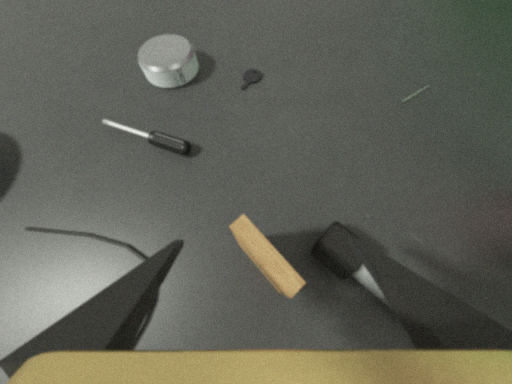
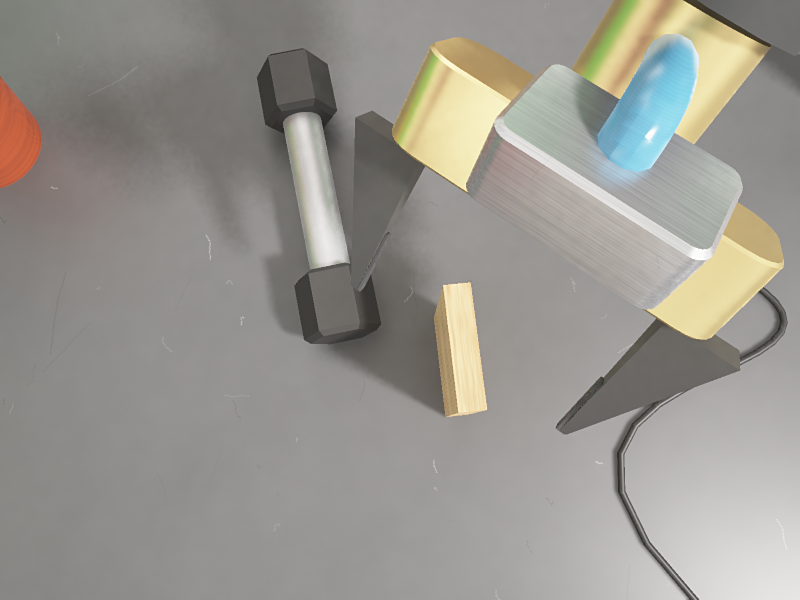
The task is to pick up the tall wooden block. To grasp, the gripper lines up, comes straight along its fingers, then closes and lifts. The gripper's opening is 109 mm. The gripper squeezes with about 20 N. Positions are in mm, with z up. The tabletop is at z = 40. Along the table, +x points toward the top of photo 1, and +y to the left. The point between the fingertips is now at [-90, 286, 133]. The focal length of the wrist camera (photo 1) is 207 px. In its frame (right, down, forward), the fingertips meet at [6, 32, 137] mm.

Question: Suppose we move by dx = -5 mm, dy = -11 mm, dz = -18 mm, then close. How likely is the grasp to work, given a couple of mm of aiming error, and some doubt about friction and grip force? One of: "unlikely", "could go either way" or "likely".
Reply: likely
